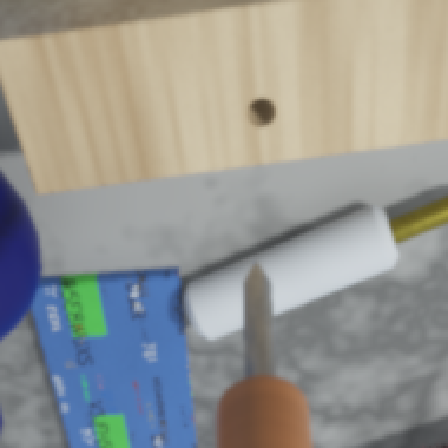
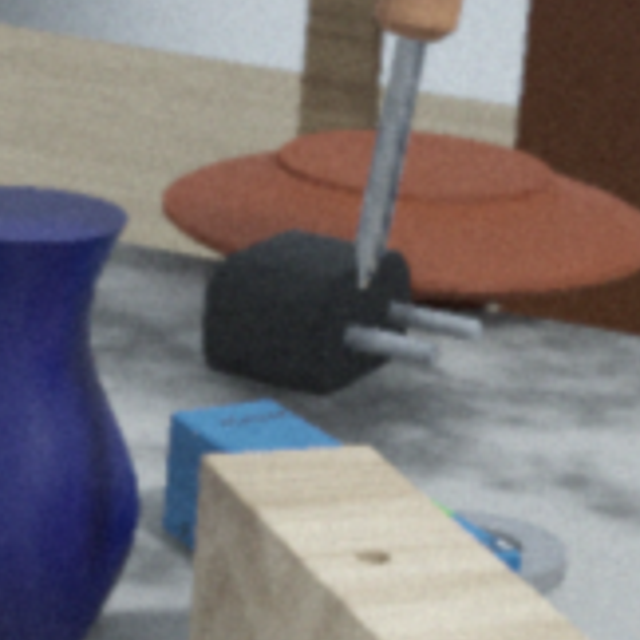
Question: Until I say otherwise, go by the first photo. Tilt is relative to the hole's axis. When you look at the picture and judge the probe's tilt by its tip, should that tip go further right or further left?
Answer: The tip should go further left.
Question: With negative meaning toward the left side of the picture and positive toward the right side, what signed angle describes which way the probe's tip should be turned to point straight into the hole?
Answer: -2°
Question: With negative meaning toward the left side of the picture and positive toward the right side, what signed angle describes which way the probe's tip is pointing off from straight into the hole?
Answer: +2°
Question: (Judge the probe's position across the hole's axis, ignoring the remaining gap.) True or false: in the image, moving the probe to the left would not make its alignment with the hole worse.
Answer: False
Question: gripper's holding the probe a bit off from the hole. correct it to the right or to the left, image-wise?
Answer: to the right
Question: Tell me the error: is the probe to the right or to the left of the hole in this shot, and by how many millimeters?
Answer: To the left, 4.1 millimeters
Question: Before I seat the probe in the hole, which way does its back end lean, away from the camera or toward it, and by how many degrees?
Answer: Toward the camera, by 9 degrees.
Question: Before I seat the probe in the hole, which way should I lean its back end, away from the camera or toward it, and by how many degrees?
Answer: Away from the camera, by 9 degrees.
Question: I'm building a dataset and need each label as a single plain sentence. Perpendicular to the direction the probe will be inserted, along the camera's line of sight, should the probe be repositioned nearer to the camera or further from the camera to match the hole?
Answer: It should be repositioned nearer to the camera.
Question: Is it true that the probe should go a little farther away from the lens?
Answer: No
